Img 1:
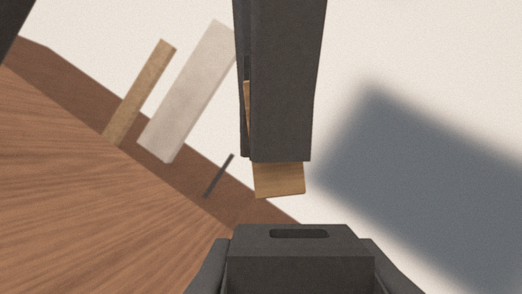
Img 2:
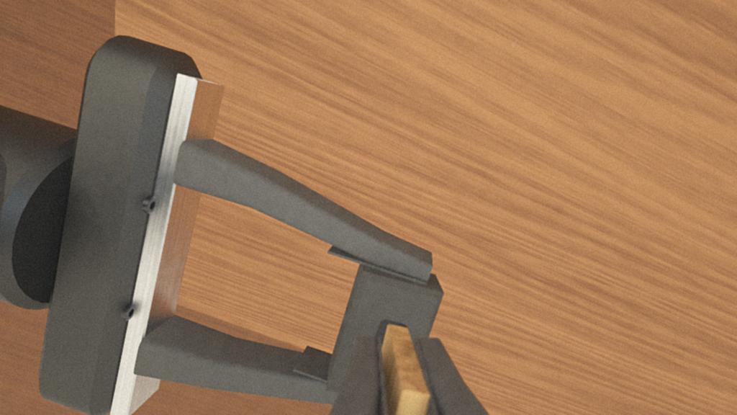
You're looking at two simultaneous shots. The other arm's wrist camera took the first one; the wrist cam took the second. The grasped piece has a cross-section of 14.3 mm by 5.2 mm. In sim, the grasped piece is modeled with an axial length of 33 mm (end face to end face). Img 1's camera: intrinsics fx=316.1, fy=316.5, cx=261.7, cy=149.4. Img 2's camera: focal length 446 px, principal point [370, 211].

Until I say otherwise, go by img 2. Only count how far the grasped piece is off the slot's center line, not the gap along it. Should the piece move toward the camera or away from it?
away

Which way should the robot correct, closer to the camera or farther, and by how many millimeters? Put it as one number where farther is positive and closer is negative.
+5.5 mm

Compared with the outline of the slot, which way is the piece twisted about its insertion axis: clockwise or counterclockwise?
It's twisted counterclockwise.

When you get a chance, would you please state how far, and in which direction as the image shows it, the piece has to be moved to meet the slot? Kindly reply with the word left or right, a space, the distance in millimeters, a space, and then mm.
left 1.2 mm

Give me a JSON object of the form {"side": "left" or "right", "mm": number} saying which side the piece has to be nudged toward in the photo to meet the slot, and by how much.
{"side": "left", "mm": 1.2}

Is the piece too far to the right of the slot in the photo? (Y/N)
Y

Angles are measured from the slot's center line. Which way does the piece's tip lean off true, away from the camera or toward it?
Away

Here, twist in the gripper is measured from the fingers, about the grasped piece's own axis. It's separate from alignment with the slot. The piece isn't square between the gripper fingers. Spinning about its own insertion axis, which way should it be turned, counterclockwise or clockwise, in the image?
counterclockwise

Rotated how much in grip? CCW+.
-12°

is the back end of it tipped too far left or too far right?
right

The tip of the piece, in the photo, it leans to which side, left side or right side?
left

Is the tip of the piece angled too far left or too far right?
Too far left
